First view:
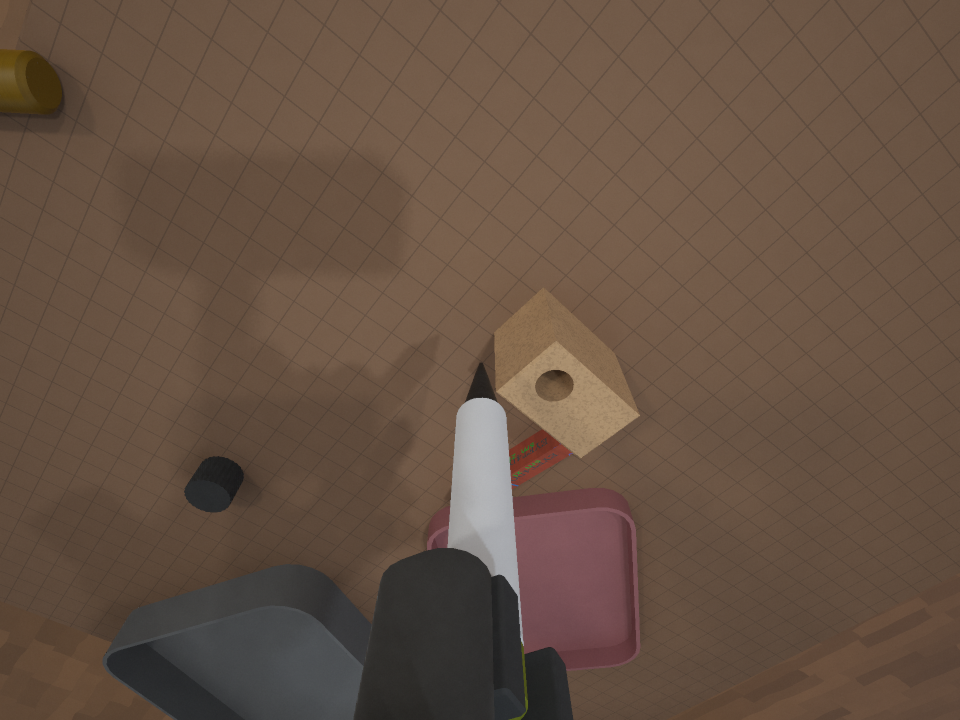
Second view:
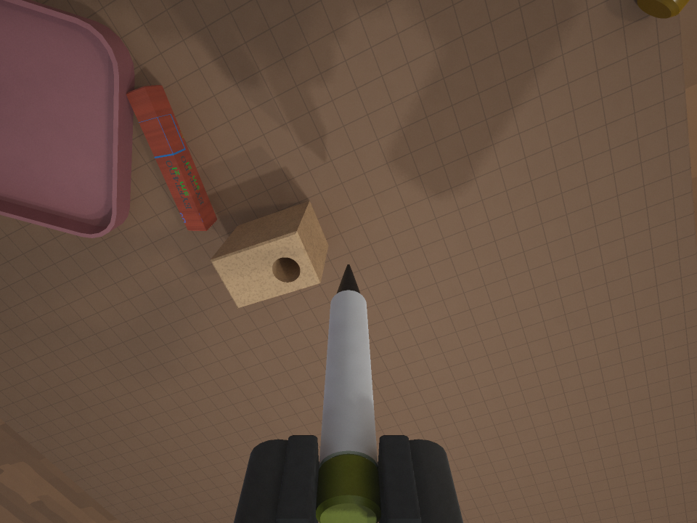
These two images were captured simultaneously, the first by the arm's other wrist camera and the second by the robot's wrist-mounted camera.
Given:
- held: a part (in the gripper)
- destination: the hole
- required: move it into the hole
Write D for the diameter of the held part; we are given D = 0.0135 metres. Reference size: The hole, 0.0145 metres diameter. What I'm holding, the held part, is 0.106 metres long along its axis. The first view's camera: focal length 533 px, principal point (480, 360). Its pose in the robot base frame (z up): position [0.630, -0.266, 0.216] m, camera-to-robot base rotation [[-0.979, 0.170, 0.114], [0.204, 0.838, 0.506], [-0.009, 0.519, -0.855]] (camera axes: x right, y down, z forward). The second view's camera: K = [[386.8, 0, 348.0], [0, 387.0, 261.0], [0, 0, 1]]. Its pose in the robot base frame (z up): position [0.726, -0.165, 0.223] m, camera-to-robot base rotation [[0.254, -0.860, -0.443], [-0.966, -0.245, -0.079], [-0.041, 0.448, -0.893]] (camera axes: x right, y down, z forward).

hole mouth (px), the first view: (554, 386)
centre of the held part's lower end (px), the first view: (481, 364)
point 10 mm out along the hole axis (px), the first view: (557, 401)
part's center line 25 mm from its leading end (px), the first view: (481, 407)
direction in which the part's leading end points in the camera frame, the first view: [0.00, -0.48, 0.88]
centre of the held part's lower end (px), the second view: (348, 265)
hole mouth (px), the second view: (286, 270)
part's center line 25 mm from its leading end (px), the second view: (348, 297)
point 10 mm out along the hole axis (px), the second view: (282, 279)
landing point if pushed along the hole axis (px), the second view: (350, 245)
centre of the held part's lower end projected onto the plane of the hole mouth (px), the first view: (481, 332)

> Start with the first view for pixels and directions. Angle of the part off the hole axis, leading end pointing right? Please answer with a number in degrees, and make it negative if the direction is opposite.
-1

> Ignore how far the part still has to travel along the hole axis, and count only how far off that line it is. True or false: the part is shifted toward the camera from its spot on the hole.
True

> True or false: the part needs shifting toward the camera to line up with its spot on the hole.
False

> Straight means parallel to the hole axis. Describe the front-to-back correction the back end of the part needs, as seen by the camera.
Leaning away from the camera

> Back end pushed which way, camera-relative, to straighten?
Away from the camera.

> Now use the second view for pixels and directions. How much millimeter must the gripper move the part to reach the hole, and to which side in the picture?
28 mm to the left
